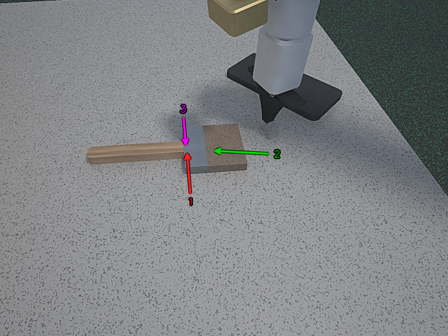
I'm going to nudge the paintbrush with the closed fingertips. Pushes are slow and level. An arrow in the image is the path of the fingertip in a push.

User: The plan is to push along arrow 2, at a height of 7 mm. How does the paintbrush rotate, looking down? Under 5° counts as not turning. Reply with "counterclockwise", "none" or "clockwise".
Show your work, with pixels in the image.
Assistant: The push goes from (268, 153) to (215, 150).
In the image, it goes mostly left.
The center of mass is at (187, 149).
The push's line passes through the center of mass.
Pushing left, through the center of mass, slides it with almost no turn.
Answer: none
